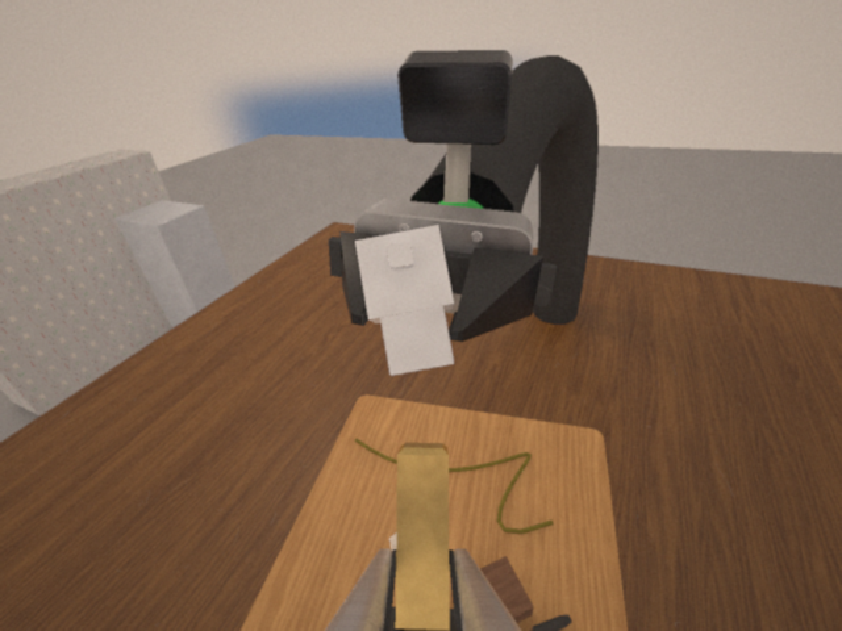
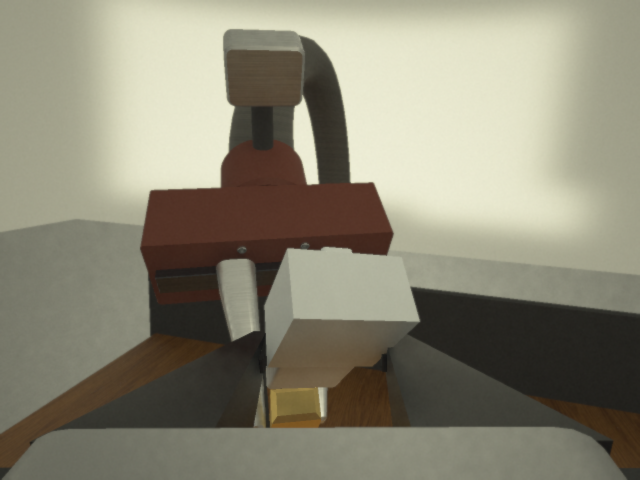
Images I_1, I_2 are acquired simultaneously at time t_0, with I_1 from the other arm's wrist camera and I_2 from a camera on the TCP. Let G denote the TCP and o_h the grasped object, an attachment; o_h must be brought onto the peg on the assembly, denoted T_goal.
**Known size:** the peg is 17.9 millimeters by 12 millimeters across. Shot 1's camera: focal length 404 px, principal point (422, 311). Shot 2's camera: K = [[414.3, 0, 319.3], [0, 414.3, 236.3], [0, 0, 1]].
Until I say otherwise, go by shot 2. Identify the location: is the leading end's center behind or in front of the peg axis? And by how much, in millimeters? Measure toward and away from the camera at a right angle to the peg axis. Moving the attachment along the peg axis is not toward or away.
behind, 4.3 mm
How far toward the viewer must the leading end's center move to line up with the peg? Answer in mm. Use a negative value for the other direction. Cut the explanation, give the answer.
+4.3
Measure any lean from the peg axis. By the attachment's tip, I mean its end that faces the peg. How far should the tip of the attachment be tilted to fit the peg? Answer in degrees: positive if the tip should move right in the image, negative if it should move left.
+10.7°
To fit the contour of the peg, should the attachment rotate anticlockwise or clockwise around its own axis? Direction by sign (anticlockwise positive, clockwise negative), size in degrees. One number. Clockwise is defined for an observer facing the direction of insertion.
-0.3
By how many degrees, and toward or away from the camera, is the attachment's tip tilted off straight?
2.2 degrees, toward the camera.
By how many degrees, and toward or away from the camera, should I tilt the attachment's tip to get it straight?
2.2 degrees, away from the camera.
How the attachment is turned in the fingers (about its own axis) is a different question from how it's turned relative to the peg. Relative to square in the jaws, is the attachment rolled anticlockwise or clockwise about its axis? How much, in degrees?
anticlockwise, 7.7 degrees
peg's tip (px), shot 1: (423, 445)
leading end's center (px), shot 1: (423, 369)
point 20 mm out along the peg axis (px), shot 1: (423, 389)
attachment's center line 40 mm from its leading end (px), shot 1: (403, 261)
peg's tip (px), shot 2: (295, 402)
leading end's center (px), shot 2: (300, 362)
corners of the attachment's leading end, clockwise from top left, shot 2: (264, 337), (329, 338), (336, 387), (266, 389)
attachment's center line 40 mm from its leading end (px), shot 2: (341, 301)
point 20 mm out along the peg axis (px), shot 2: (299, 384)
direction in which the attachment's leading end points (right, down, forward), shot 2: [-0.29, 0.60, 0.75]
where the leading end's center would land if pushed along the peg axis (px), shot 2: (295, 390)
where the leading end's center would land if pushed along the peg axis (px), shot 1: (422, 448)
